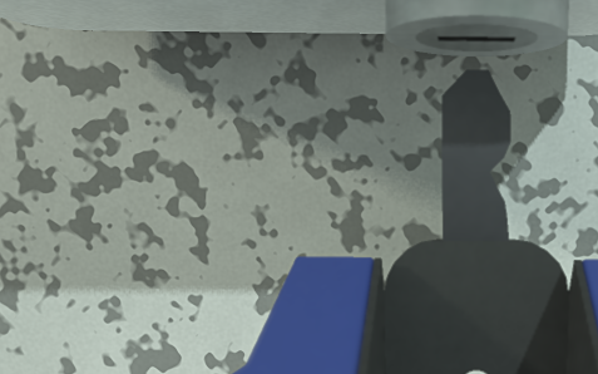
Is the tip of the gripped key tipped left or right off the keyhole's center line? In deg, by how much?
0 deg
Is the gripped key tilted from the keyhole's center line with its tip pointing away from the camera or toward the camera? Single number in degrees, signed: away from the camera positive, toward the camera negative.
0
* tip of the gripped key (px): (477, 70)
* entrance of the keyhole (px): (476, 38)
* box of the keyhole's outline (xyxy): [437, 35, 516, 41]
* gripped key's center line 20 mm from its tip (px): (476, 238)
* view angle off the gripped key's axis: 81 deg
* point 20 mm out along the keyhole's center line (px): (474, 208)
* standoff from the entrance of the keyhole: 4 mm
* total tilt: 0 deg
